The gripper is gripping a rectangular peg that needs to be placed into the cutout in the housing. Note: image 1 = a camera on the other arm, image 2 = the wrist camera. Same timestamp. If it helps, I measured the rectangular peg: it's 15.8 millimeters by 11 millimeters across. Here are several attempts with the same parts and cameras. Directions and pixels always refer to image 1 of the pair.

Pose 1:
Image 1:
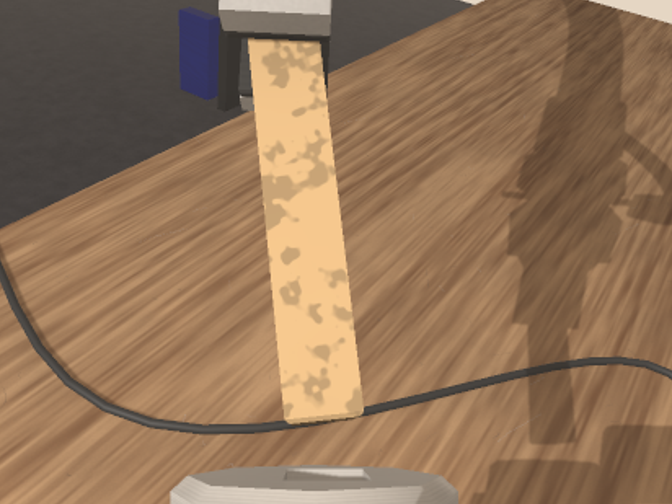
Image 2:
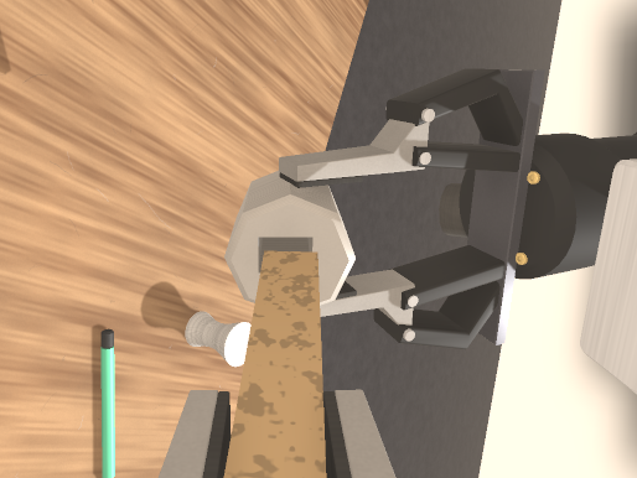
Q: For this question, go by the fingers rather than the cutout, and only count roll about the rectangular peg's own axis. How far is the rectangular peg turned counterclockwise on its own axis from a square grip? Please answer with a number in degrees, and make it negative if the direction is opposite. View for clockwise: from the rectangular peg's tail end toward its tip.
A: 0
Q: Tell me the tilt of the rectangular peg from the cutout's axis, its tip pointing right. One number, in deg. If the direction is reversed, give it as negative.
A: 6
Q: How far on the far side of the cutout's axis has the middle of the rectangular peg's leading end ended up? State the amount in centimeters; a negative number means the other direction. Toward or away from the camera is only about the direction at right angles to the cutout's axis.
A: -0.17
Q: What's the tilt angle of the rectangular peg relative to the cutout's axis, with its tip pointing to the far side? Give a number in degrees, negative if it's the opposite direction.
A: -2
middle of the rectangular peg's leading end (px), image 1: (323, 421)
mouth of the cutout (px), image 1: (326, 474)
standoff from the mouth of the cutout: 0.78 cm

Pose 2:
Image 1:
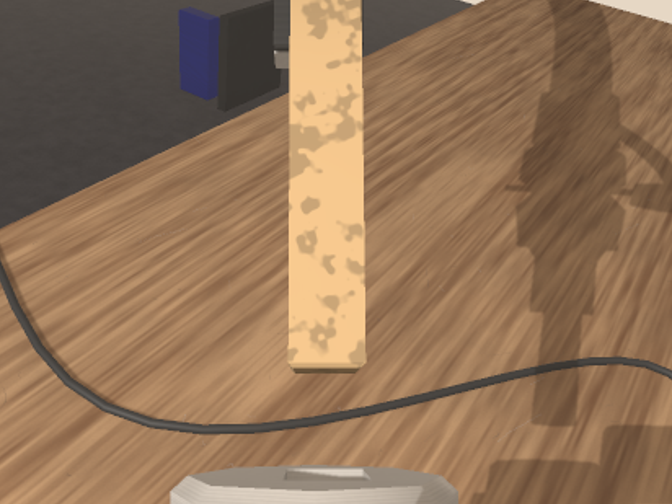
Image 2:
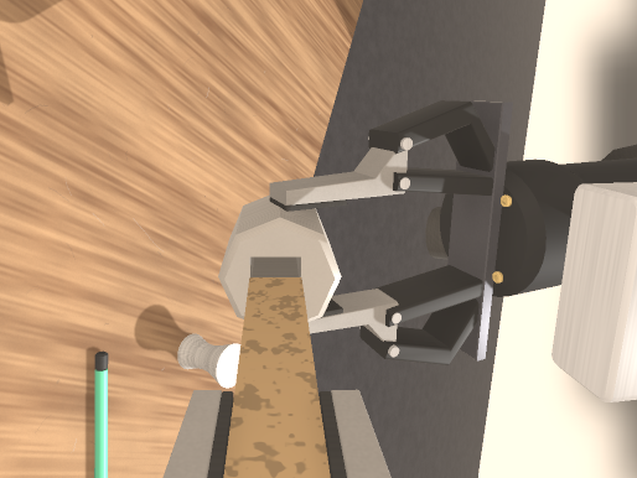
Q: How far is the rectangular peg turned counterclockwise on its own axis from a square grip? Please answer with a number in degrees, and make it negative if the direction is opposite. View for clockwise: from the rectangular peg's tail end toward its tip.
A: 0
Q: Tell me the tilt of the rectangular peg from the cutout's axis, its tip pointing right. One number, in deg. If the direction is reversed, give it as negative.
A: 0
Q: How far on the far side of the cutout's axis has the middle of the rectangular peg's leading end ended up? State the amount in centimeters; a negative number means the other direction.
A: 0.00
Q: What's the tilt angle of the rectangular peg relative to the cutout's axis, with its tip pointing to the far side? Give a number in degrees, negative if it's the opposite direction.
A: 0
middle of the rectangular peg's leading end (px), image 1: (325, 371)
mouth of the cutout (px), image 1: (326, 474)
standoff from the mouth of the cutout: 1.55 cm

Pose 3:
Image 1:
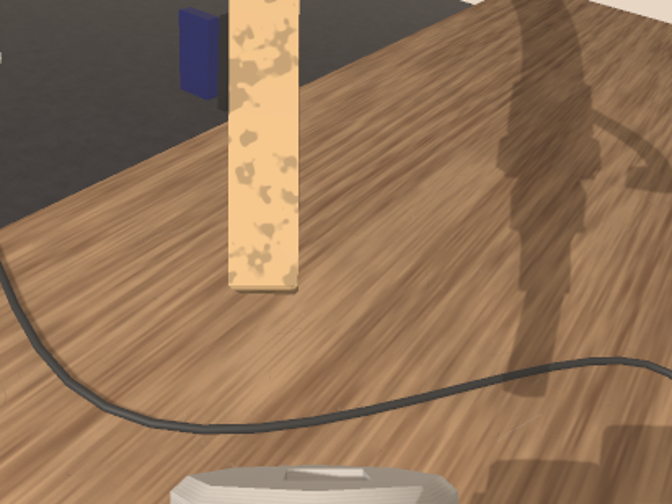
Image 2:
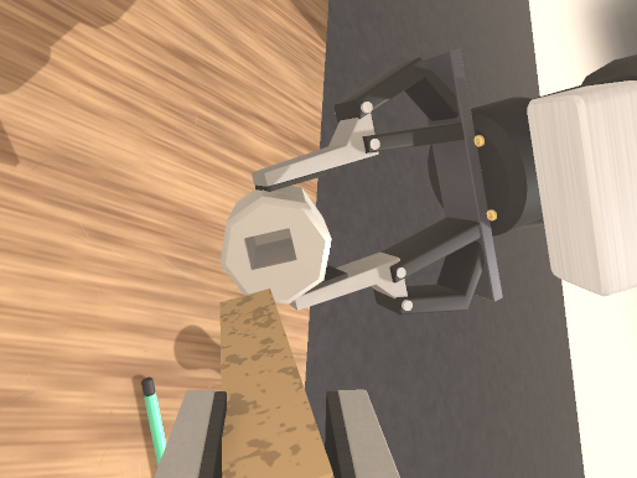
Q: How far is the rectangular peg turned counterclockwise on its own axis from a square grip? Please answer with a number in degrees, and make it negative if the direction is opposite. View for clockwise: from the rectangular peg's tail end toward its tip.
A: 14
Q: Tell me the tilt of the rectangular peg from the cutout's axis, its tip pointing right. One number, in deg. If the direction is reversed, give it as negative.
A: 0
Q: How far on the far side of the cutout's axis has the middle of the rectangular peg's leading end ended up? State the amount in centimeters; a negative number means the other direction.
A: 0.85
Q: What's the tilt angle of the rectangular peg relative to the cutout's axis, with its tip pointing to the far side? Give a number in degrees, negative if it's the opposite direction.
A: 8
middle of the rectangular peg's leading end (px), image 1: (265, 291)
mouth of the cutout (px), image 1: (326, 474)
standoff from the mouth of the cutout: 2.93 cm
